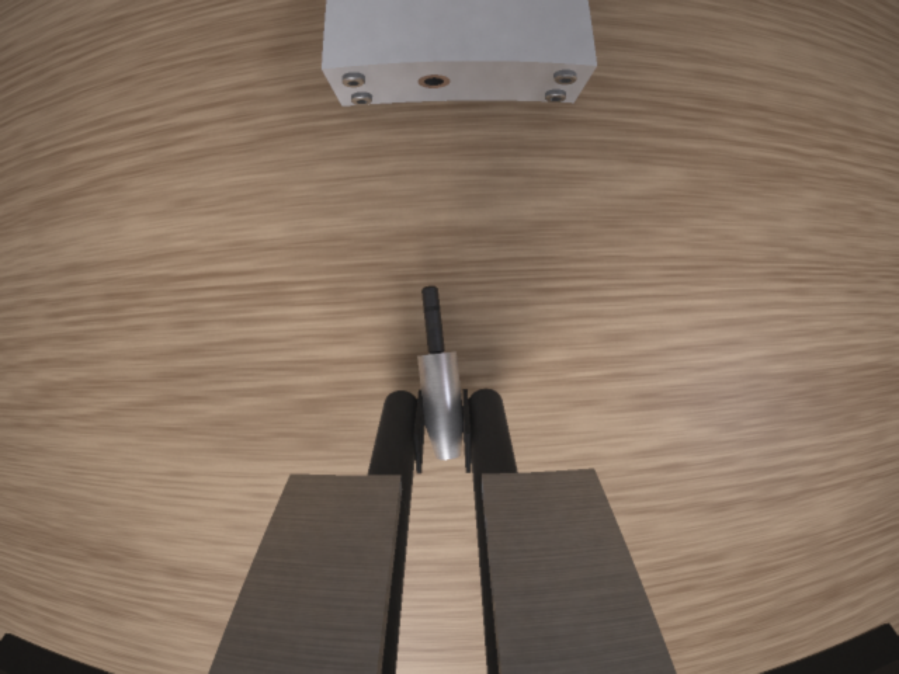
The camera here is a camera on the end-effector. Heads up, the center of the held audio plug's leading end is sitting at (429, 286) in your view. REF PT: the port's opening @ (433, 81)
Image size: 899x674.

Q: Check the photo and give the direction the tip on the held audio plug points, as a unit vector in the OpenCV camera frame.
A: [-0.11, -0.99, 0.02]

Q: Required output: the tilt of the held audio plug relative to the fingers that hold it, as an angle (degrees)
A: 68

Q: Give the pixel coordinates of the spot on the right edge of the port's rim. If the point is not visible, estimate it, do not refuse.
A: (444, 81)

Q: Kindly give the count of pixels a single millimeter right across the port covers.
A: 4.8

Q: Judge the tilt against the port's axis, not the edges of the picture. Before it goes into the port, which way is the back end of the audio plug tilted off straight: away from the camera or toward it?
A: The back end is tilted 5° toward the camera.

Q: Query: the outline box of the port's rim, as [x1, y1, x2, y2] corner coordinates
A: [423, 77, 444, 85]

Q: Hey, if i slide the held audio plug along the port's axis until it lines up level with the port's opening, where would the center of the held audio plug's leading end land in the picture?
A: (426, 91)

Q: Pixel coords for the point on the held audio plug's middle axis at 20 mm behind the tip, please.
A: (440, 382)

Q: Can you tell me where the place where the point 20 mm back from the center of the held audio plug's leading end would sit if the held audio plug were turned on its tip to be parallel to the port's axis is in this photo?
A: (431, 382)

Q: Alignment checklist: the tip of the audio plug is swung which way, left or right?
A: left

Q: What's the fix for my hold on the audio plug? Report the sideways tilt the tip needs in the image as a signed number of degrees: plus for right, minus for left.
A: 5°

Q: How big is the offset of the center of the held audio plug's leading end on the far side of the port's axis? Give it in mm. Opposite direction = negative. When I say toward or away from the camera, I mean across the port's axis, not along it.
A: 5.4
